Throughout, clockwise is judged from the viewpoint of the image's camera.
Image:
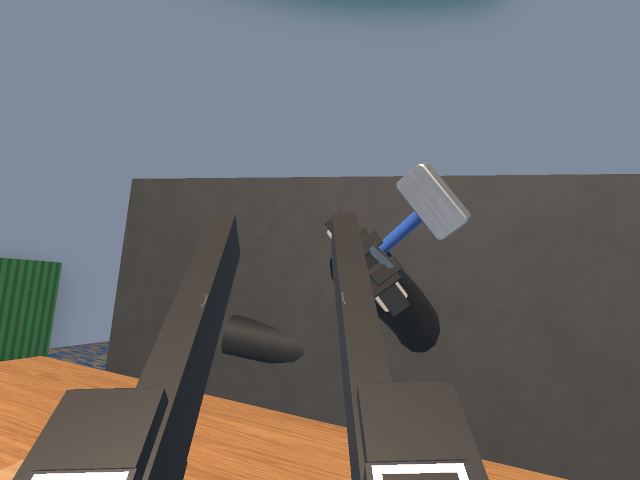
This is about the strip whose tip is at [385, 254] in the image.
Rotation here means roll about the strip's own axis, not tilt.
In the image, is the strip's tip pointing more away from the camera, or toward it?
toward
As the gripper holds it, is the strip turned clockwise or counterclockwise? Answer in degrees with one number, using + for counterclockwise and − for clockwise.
9
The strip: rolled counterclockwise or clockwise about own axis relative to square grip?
counterclockwise
